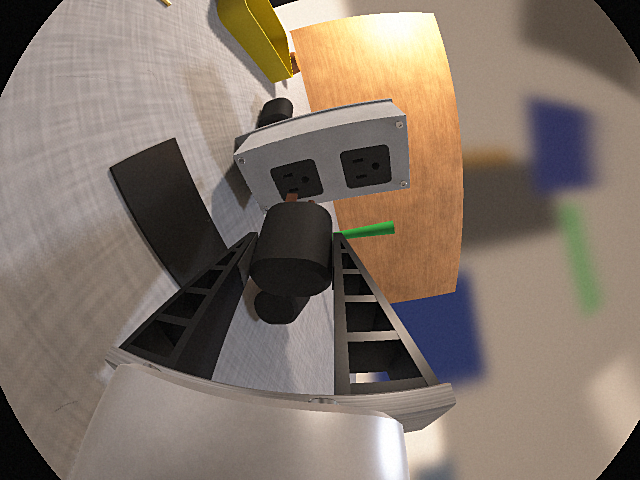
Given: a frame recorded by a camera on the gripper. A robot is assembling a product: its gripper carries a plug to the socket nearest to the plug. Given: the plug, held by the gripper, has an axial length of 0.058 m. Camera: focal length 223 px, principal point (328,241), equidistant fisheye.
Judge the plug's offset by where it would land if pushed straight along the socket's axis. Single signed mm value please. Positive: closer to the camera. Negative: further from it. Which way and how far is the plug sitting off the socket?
1.6
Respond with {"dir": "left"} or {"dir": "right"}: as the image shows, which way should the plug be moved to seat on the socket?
{"dir": "left"}
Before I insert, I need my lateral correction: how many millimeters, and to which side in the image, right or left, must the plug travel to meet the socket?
5.8 mm, left
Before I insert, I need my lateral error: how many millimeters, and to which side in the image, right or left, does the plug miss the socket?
5.8 mm, right
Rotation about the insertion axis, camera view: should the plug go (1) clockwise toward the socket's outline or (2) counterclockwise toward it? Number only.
2
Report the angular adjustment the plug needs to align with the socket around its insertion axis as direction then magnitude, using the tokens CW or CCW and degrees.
CCW 13.7
